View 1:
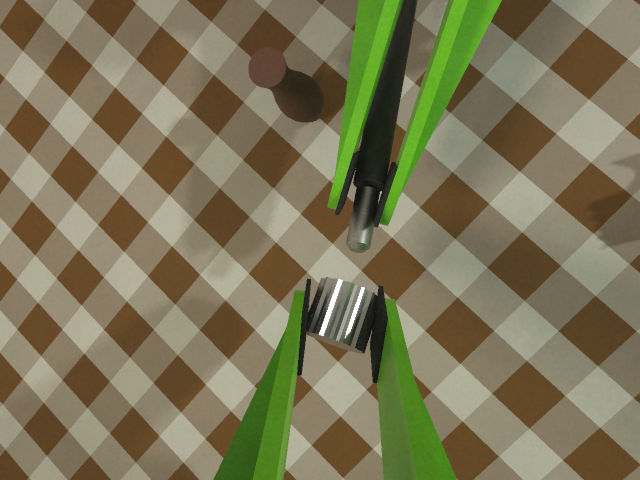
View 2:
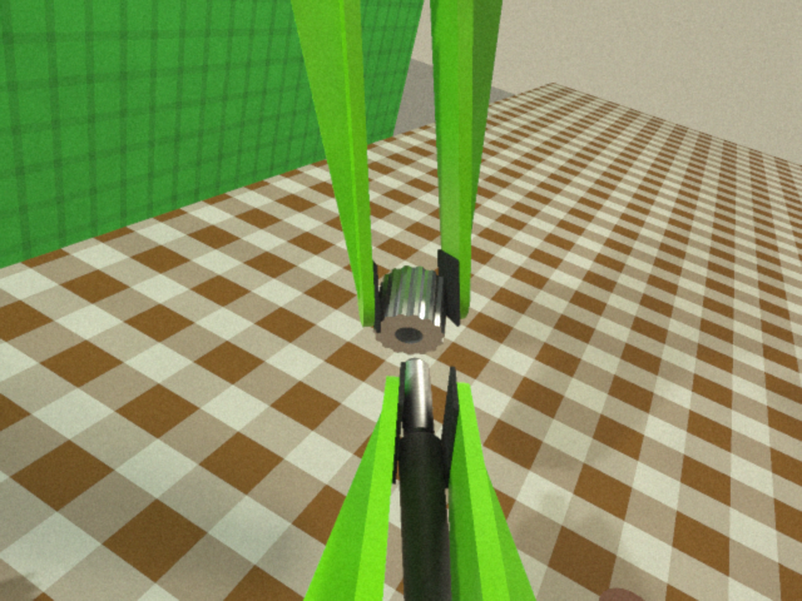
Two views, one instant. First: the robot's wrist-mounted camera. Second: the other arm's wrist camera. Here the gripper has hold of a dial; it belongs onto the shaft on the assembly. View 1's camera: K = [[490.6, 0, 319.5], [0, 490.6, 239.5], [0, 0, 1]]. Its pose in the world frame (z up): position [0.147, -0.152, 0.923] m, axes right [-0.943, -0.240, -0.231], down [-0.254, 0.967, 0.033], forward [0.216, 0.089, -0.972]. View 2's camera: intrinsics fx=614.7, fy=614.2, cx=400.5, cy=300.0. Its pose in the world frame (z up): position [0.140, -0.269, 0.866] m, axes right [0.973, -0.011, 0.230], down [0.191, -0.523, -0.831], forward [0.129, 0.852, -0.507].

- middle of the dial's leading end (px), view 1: (350, 289)
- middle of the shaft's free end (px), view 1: (357, 250)
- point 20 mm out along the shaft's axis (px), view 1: (345, 312)
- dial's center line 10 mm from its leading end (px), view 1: (340, 319)
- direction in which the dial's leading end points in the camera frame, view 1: [0.34, -0.90, 0.27]
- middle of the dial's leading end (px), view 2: (408, 335)
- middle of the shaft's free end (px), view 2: (414, 362)
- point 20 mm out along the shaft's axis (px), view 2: (410, 301)
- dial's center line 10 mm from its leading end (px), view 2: (412, 307)
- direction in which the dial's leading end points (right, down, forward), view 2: [-0.10, 0.79, -0.61]
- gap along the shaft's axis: 11.7 mm
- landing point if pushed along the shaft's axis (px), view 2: (410, 371)
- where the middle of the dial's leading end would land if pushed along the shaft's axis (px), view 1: (357, 254)
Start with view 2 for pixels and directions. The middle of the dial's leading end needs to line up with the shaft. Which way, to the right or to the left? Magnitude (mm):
1.0 mm right
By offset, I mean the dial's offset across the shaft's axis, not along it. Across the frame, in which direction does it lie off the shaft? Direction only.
left
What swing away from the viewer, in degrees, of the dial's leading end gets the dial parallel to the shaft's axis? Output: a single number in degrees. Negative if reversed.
1
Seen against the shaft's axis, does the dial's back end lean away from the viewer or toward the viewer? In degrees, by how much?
1 degree away
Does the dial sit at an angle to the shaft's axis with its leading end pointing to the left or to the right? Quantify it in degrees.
8 degrees left
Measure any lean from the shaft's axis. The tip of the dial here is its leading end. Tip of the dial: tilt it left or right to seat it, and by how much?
Right by 8°
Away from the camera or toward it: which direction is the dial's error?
Away from the camera.
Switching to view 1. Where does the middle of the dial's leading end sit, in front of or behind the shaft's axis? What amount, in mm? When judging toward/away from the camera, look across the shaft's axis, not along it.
4.9 mm behind
